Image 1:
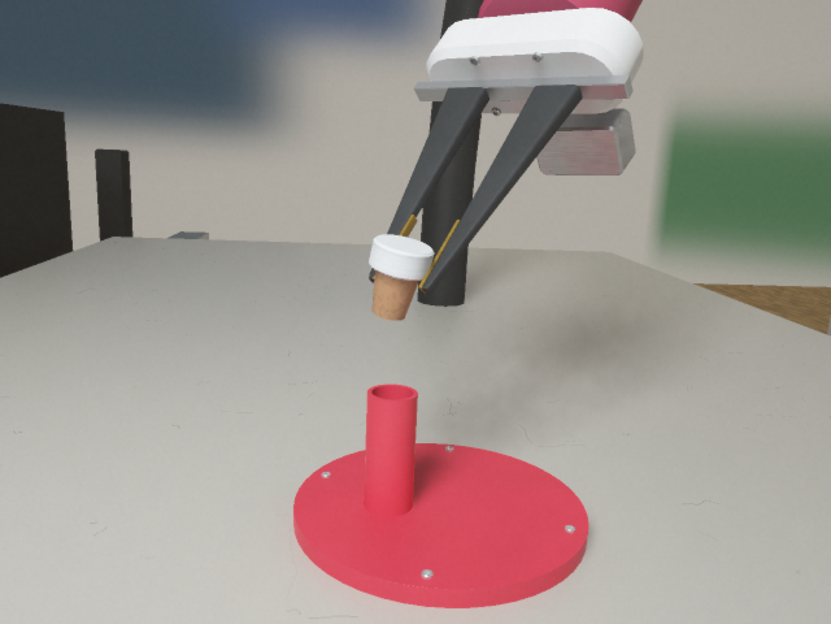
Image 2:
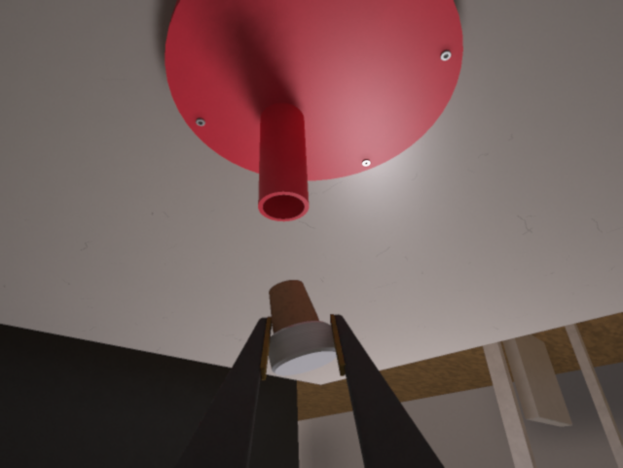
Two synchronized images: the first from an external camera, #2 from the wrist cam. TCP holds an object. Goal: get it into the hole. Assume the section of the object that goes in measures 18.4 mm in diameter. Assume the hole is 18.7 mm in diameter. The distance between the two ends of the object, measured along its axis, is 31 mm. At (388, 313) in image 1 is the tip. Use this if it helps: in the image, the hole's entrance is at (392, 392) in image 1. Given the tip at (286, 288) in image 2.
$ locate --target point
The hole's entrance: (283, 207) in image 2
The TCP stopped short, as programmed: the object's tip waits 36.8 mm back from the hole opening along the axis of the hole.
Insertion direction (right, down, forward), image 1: [-0.04, 0.97, 0.22]

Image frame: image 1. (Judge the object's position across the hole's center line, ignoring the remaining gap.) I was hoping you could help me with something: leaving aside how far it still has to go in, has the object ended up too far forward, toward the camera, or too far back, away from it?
forward

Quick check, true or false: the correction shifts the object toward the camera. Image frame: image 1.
False
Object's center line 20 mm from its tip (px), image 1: (398, 269)

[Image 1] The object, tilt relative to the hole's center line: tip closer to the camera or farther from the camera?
Farther

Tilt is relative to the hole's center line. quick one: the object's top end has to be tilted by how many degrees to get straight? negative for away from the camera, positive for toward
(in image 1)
-8°
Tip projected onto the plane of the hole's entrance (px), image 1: (385, 395)
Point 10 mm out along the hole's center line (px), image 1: (393, 370)

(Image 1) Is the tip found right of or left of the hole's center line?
Left

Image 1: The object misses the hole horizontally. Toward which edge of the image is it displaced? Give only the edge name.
left
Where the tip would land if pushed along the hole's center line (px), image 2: (284, 214)

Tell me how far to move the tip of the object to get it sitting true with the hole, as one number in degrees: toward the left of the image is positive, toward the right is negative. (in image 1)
-10°

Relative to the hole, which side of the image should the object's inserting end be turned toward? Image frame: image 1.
Right
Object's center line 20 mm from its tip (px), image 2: (298, 334)
